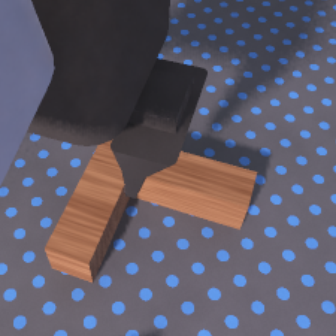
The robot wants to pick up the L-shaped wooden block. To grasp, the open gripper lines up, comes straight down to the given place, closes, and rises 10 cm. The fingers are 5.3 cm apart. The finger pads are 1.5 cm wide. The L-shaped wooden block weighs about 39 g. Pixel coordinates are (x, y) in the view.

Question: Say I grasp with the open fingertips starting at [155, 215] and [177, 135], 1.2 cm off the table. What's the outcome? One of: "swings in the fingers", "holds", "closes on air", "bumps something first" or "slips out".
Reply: holds
